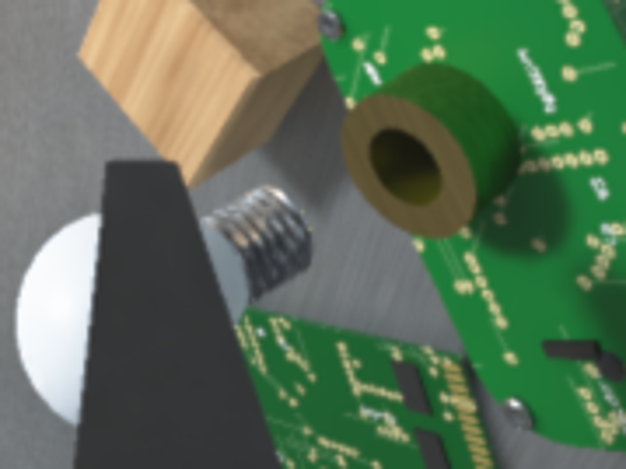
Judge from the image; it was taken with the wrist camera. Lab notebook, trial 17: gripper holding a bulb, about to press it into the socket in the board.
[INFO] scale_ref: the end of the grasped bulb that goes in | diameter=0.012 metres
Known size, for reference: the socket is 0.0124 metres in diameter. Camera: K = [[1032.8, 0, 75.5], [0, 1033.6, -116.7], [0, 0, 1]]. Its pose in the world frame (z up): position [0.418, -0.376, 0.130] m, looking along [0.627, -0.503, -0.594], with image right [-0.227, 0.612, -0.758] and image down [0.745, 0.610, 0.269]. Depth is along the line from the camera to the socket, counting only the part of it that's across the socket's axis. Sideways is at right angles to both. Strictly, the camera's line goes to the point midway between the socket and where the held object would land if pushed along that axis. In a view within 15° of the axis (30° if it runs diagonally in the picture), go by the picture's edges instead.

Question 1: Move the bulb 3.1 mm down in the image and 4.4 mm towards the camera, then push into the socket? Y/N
No. That move goes the wrong way. Tilt the bulb's tail end 5° down in the image and 3° towards the camera, pivoting on its leading end. Shift the bulb 3.1 mm down in the image and 4.4 mm away from the camera. Then push it straight in.

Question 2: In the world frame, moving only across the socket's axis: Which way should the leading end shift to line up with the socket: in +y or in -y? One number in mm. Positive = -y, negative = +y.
-2.2

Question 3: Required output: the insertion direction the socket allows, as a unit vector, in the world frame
[0.00, 0.00, -1.00]

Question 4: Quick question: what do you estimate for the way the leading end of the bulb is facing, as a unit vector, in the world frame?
[-0.04, 0.10, -0.99]
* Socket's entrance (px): (404, 167)
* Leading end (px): (283, 227)
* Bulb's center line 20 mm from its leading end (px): (164, 295)
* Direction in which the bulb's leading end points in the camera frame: [0.82, -0.24, 0.52]
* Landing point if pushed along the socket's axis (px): (407, 136)
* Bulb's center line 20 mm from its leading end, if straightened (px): (176, 306)
